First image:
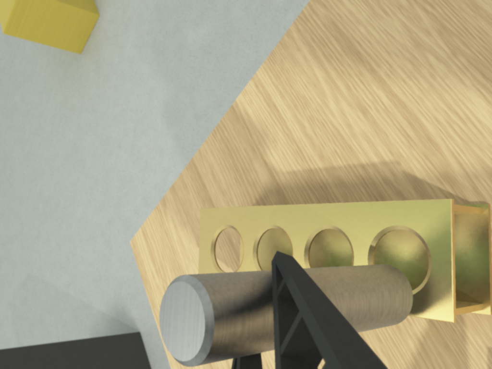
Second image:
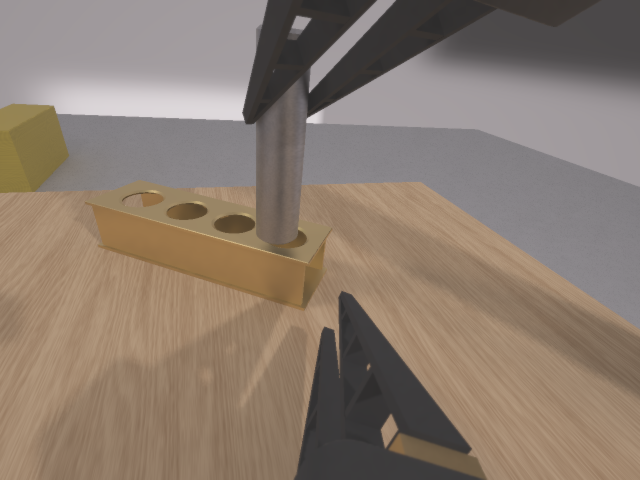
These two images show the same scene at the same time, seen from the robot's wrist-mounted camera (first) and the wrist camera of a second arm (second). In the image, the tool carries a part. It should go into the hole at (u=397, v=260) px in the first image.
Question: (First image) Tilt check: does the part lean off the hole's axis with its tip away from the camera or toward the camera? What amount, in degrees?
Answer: 0 degrees
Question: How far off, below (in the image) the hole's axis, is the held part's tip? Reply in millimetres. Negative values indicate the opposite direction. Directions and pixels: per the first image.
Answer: 15.4
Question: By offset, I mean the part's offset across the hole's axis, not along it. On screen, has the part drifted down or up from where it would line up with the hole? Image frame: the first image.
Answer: Down
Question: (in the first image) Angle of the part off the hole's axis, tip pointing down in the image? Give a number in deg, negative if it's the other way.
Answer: 0
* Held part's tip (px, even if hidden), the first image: (387,294)
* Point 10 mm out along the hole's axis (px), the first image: (386,261)
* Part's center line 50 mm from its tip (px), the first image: (321,302)
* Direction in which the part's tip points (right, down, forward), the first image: [0.73, 0.08, 0.68]
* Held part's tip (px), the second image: (276,235)
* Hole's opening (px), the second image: (286,235)
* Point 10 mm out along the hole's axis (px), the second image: (286,223)
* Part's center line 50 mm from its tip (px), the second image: (279,164)
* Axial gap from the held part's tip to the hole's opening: 8.4 mm
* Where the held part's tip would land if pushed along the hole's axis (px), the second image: (276,245)
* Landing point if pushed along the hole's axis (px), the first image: (397,293)
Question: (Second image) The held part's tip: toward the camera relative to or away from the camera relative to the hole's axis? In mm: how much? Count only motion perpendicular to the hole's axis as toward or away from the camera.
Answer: Toward, 14.2 mm
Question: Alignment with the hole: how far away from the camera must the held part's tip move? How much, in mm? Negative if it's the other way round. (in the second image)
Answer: 14.2
